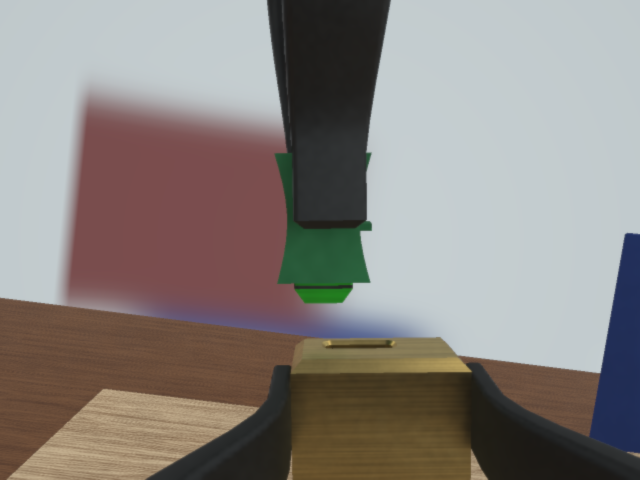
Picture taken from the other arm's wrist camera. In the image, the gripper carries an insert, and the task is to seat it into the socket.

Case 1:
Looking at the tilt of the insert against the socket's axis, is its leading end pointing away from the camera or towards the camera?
away

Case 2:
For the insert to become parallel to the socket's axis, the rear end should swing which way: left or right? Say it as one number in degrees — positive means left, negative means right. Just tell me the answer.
0

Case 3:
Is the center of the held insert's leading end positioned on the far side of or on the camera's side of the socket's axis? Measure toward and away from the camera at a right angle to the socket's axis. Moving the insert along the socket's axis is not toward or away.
far side

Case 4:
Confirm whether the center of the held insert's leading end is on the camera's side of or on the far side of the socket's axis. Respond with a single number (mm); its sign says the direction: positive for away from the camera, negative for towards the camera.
+9

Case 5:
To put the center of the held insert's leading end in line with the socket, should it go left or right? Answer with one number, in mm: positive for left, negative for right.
-9

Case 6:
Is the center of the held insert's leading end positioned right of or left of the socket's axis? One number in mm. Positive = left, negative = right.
+9

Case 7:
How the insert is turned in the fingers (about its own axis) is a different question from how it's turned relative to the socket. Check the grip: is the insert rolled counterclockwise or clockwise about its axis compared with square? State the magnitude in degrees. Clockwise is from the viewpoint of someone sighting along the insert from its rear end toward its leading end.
6° clockwise

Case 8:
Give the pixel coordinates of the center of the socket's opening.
[359, 344]

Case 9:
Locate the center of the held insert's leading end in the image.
[323, 301]

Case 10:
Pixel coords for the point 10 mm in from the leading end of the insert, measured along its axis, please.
[323, 265]

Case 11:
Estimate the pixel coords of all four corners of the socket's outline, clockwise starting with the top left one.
[325, 341], [391, 340], [394, 346], [325, 347]

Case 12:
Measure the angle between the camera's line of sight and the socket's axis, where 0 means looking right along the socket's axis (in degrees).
75

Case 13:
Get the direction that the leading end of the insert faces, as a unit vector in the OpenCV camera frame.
[0.01, 0.99, 0.17]

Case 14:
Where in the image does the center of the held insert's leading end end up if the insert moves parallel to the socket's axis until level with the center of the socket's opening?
[324, 334]

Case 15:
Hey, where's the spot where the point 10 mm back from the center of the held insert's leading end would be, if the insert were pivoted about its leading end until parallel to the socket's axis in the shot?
[323, 264]
